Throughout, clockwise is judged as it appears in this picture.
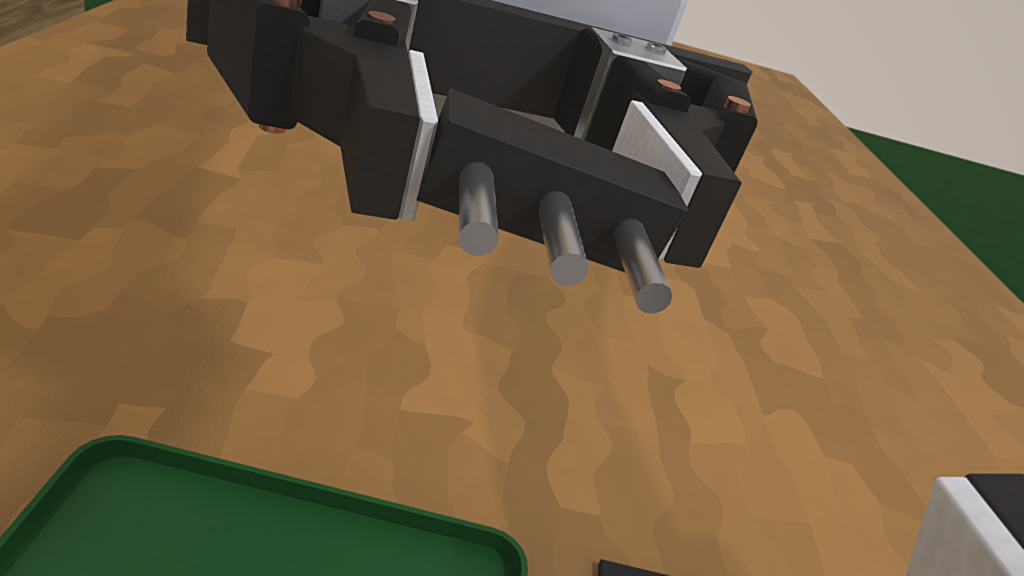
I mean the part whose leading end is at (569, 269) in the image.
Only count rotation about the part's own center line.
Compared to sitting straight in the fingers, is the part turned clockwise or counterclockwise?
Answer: clockwise
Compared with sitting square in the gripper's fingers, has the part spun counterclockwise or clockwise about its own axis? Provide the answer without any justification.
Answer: clockwise
